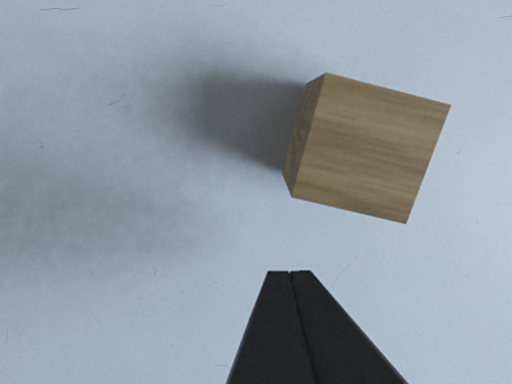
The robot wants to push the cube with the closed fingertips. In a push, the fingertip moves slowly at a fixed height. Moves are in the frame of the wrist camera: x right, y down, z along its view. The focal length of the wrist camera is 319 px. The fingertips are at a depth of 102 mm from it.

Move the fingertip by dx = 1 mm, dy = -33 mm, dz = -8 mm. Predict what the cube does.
It slides, and turns clockwise by about 20° (seen from above).

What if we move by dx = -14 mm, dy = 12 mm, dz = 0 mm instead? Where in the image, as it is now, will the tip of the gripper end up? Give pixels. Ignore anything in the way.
[244, 315]

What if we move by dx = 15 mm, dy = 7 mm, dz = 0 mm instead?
[336, 297]

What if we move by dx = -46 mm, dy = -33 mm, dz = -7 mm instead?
[136, 173]

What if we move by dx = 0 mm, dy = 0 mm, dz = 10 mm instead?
[285, 269]

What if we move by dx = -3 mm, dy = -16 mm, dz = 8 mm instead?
[276, 225]
